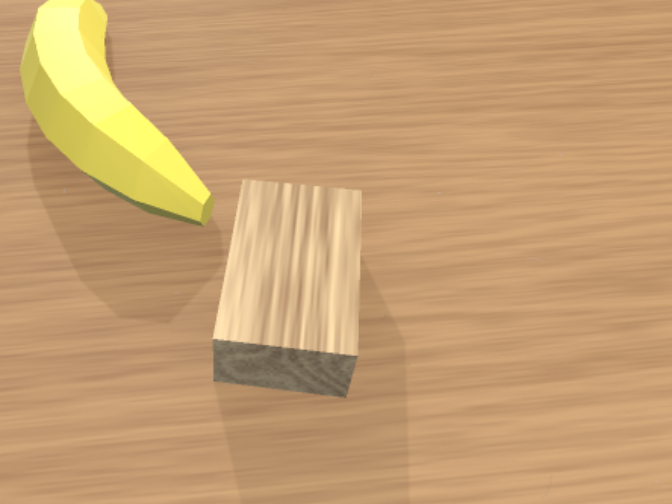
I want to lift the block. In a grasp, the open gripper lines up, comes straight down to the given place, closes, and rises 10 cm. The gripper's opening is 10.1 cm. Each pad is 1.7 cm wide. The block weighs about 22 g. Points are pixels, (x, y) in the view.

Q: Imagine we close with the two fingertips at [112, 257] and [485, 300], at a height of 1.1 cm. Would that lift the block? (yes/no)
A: yes
